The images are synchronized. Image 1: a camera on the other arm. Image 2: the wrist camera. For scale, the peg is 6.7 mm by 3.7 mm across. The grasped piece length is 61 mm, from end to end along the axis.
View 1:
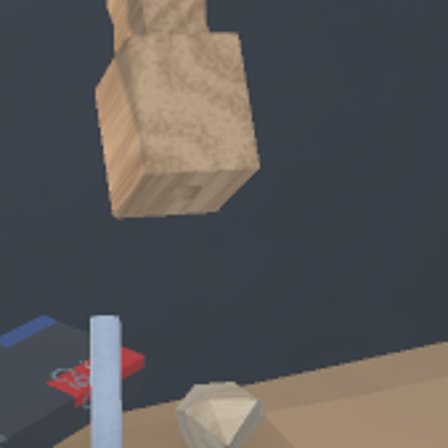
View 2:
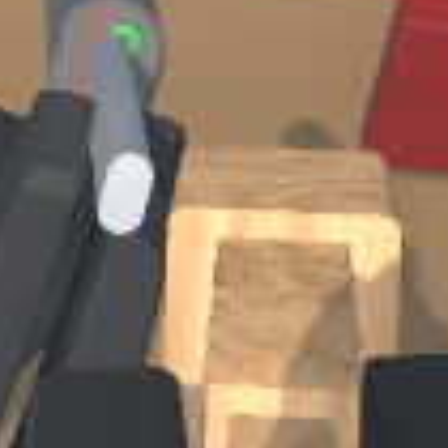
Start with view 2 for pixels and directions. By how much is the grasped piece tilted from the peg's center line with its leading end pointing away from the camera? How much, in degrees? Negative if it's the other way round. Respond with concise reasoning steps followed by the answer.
If it were straight, the grasped piece would be seen about 20° from end-on
It's seen about 17° from end-on
Its tail end leans 20 - 17 = 3° towards the camera, so its leading end points away from the camera
Answer: 3
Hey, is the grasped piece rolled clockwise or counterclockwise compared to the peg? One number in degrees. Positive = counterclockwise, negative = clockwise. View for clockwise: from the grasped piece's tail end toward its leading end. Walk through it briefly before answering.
Across its leading end, its midline runs from [178, 263] to [384, 274]
Matched to the peg, that would run from [182, 239] to [380, 298]
So it's rolled about 14° counterclockwise
Answer: 14
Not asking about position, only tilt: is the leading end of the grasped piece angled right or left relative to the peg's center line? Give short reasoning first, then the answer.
Leading end at [280, 268]
30 mm back along its center line: [279, 420]
If it were straight, that would be at [341, 436]
The difference has a component of 55.3 px left
At about 17.06 px/mm, that's 55.3 / 17.06 = 3.2 mm
Its tail end leans asin(3.2 / 30) = 6° that way, so its leading end points right
Answer: right
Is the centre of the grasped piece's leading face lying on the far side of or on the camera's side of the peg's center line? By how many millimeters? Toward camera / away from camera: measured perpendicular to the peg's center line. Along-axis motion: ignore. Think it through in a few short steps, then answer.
View 2: leading end at [280, 268], peg at [125, 193]
View 1: leading end at [184, 194], peg at [104, 321]
Let g be the gap along the axis, d the offset away from view 2's camera, and s the offset to the right in view 2
s ≈ 10.2 mm
In view 2 it looks 6.9 mm out along the axis: 0.29 g + 0.95 d - 0.1 s = 6.9
In view 1 it looks 16.1 mm out along the axis: 0.98 g + 0.18 d - 0.1 s = 16.1
Solving: g = 16.9 mm, d = 3.2 mm
Answer: 3.2 mm to the far side
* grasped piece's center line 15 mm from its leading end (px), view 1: [167, 83]
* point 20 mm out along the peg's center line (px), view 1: [102, 167]
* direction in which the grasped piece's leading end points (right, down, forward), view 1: [0.14, 0.98, -0.14]
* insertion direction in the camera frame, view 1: [0.02, 0.99, -0.14]
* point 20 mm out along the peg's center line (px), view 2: [137, 275]
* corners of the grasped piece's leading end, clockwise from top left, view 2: [182, 142], [388, 151], [379, 395], [175, 384]
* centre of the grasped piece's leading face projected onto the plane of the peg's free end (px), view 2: [256, 200]
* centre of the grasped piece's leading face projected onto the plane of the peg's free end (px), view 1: [187, 323]
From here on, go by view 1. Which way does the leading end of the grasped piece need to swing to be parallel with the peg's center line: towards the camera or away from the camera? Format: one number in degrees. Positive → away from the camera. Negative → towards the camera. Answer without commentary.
0
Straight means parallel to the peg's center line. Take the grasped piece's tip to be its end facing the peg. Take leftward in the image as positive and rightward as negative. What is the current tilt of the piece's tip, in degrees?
-7°
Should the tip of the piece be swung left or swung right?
It should be swung left.
